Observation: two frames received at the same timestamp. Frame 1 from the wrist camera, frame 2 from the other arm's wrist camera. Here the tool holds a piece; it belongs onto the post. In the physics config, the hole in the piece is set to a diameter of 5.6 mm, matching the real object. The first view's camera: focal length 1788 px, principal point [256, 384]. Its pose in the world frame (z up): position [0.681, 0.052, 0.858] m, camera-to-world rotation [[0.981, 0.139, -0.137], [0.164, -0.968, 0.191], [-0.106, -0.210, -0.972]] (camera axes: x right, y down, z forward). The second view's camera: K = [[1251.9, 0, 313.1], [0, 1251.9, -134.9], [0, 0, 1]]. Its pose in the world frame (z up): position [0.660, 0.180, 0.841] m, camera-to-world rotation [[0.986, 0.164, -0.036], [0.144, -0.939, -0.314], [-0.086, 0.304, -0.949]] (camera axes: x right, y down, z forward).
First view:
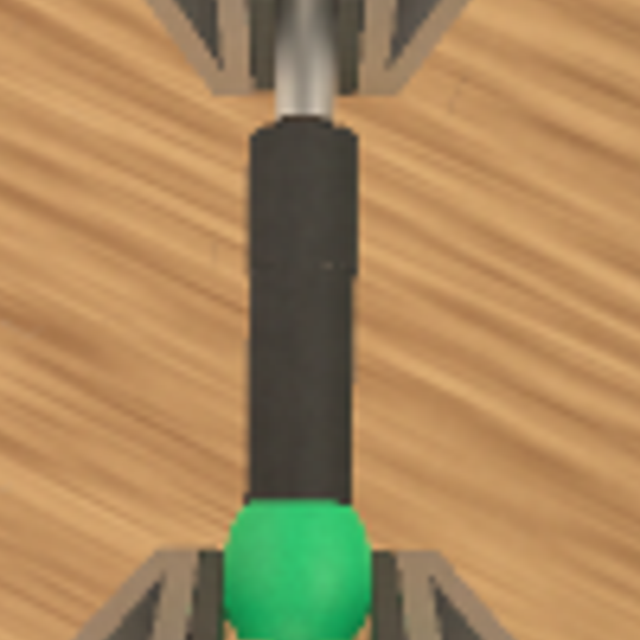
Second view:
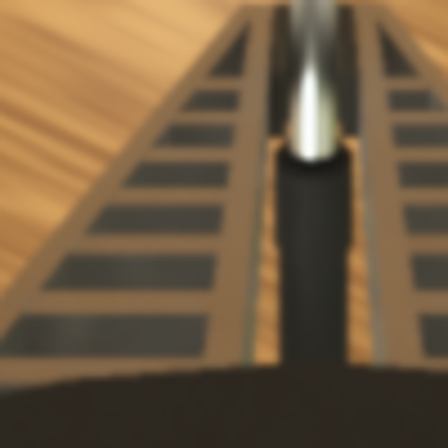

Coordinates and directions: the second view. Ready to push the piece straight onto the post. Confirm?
Yes. It's lined up and straight, so push it straight on.
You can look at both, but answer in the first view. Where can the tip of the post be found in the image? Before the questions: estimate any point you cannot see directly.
[304, 123]
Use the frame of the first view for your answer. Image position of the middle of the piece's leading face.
[304, 136]
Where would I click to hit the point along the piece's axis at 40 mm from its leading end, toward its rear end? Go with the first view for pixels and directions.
[296, 603]
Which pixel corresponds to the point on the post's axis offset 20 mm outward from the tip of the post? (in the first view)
[300, 351]
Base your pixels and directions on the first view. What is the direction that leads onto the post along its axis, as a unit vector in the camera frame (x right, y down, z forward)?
[0.02, -0.98, 0.17]
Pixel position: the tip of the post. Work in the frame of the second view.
[313, 145]
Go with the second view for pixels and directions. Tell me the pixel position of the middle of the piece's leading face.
[313, 154]
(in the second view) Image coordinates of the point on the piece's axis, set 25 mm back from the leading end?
[313, 328]
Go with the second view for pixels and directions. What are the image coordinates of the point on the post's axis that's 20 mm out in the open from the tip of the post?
[313, 287]
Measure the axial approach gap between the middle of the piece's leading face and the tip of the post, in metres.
0.001 m
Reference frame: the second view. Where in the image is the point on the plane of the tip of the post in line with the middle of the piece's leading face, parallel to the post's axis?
[313, 145]
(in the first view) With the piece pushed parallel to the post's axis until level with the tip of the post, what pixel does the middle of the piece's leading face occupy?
[304, 123]
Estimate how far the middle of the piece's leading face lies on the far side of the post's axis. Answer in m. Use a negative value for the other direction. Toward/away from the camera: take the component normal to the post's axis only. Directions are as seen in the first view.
0.000
